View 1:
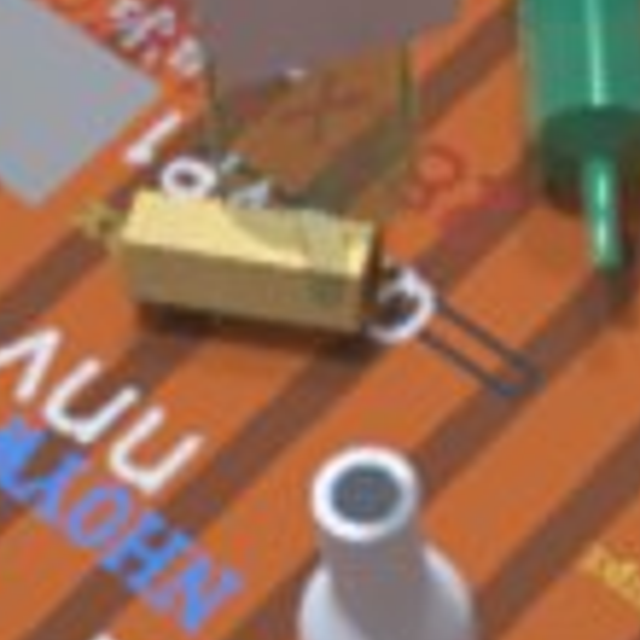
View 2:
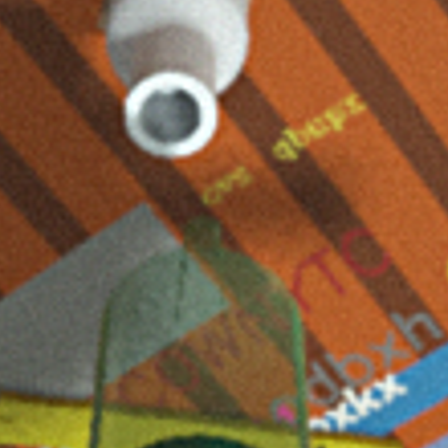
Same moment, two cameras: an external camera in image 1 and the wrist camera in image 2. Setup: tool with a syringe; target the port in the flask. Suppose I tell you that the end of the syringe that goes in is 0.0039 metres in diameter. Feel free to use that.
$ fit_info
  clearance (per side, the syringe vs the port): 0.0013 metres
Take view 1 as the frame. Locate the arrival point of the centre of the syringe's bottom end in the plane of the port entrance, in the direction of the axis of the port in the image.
(356, 460)
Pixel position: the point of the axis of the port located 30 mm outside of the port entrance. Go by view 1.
(333, 305)
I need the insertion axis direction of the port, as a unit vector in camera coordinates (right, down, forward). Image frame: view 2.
[-0.02, -0.64, 0.77]
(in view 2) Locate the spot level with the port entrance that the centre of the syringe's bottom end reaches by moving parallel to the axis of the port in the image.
(205, 114)
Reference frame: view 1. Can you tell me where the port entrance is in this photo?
(364, 493)
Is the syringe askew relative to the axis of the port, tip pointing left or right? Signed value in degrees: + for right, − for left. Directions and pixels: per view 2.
0
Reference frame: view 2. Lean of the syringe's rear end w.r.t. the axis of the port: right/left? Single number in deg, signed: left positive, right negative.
0
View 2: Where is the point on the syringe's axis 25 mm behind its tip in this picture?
(200, 392)
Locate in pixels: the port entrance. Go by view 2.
(170, 115)
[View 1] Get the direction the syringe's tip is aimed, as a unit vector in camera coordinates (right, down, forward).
[-0.02, 0.61, 0.79]
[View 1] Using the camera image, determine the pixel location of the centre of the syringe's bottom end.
(327, 292)
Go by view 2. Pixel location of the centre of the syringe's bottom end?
(202, 231)
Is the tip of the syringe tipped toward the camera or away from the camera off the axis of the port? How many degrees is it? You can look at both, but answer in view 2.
toward, 3°
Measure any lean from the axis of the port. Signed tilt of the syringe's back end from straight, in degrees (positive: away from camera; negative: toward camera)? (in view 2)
+3°
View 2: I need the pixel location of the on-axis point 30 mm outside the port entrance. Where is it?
(160, 249)
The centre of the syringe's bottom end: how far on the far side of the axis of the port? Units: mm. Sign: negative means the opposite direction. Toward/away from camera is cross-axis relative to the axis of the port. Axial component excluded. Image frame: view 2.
-0.3
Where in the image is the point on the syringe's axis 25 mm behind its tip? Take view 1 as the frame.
(311, 109)
